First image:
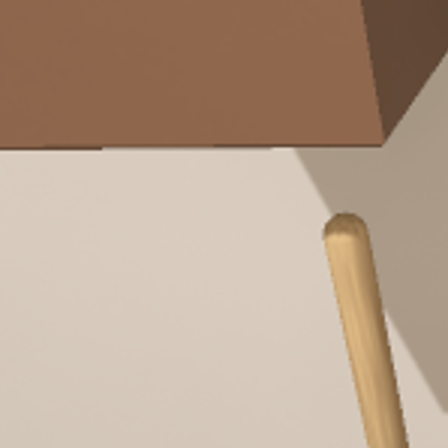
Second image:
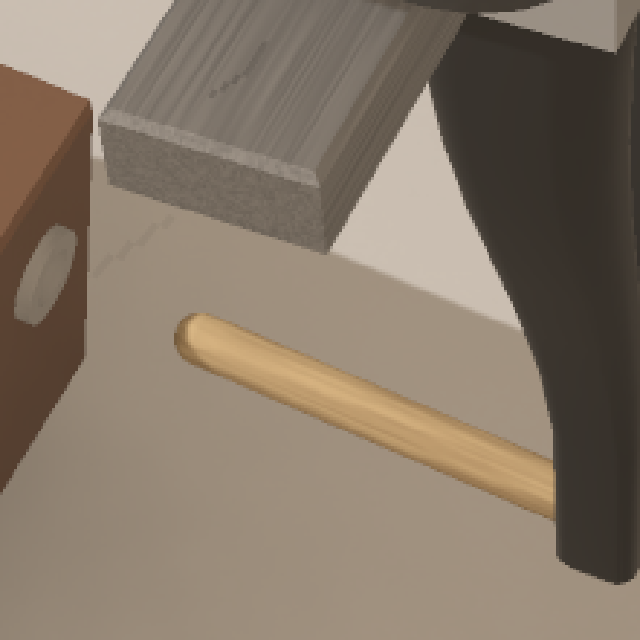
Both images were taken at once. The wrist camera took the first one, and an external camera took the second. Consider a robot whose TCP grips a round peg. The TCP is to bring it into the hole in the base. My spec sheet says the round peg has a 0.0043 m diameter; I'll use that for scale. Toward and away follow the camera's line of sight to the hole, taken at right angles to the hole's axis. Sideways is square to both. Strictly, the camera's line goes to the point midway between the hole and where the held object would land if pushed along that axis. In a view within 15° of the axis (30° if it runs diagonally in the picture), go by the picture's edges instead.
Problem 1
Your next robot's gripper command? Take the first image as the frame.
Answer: It's lined up and straight, so guide it straight in.
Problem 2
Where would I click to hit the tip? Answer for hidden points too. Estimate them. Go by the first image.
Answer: [342, 215]
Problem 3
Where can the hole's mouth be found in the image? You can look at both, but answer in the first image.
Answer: [319, 112]
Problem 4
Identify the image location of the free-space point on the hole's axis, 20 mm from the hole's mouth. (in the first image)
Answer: [354, 293]
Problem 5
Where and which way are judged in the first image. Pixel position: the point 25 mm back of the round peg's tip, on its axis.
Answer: [382, 416]
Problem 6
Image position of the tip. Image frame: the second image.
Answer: [176, 328]
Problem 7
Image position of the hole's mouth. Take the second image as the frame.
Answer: [52, 278]
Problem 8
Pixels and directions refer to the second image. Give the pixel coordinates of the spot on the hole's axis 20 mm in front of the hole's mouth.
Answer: [280, 377]
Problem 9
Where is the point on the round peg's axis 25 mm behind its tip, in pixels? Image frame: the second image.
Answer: [473, 456]
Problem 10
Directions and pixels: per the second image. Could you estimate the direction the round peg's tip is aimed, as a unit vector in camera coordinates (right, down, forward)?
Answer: [-0.85, -0.37, 0.37]
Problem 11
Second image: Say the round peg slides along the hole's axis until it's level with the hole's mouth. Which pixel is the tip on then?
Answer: [54, 275]
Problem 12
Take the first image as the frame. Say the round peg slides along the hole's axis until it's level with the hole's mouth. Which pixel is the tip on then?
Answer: [322, 112]
